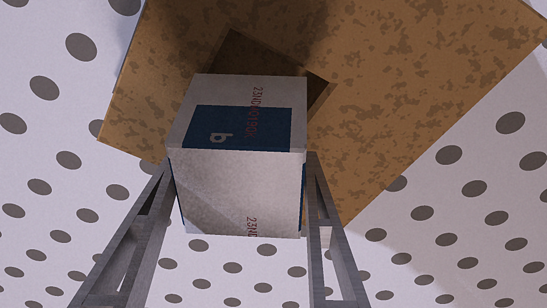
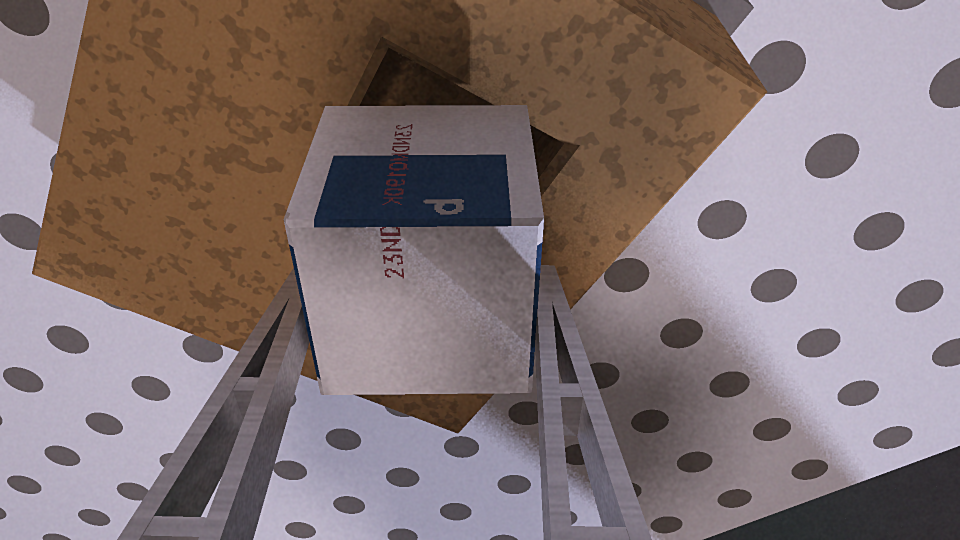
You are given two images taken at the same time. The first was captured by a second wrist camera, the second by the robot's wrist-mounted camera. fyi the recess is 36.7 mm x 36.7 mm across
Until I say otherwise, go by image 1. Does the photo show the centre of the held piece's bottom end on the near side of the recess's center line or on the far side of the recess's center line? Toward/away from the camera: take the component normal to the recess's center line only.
far side
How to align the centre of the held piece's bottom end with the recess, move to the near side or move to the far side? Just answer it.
near side
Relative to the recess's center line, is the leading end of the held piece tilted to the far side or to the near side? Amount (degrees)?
1.2 deg to the near side
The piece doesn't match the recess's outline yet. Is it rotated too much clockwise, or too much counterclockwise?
It's rotated too much counterclockwise.
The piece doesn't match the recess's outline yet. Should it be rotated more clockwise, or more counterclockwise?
It should be rotated more clockwise.
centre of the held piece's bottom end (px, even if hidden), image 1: (252, 119)
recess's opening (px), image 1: (254, 102)
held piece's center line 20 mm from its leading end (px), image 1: (245, 159)
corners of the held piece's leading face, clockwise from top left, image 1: (198, 74), (304, 77), (299, 158), (209, 154)
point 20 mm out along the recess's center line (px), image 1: (250, 137)
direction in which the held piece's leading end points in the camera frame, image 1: [0.06, -0.65, 0.76]
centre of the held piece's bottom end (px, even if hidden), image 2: (430, 189)
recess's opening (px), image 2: (432, 177)
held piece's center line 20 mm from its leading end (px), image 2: (425, 255)
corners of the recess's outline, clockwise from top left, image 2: (387, 52), (565, 148), (469, 277), (309, 205)
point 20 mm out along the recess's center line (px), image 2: (423, 239)
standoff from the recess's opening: 7 mm
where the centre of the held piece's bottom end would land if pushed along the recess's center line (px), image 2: (433, 168)
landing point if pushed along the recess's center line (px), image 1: (253, 107)
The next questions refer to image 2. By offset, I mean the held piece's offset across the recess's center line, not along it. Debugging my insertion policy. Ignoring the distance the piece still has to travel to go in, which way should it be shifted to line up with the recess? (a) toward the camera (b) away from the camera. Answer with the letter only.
b
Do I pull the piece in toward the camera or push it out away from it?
Push it out away from the camera, 2 mm.
